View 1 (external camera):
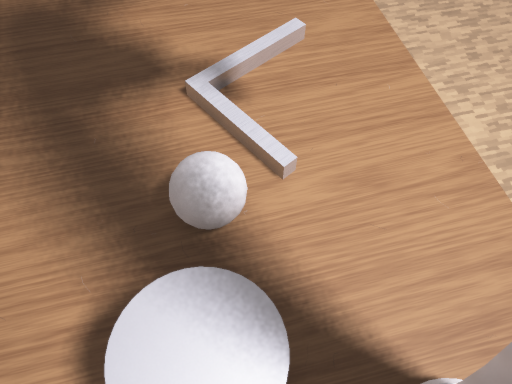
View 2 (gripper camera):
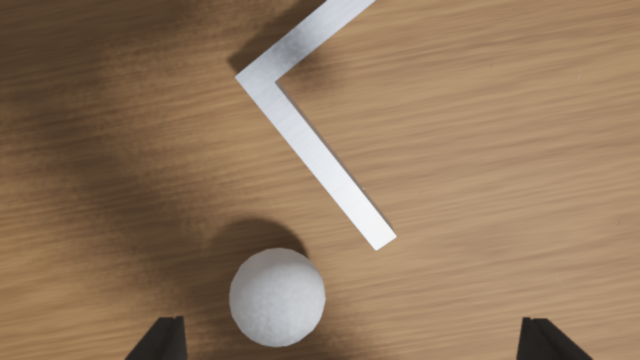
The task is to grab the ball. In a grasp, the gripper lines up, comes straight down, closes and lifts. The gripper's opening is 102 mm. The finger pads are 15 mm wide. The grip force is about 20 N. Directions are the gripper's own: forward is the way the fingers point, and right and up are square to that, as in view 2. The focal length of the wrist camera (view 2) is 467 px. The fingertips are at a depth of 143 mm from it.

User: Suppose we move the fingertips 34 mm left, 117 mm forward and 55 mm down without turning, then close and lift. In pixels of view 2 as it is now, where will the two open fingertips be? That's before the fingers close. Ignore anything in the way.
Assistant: [189, 290] and [365, 290]

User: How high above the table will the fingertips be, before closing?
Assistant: 34 mm

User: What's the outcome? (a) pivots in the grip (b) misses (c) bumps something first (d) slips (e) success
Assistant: e
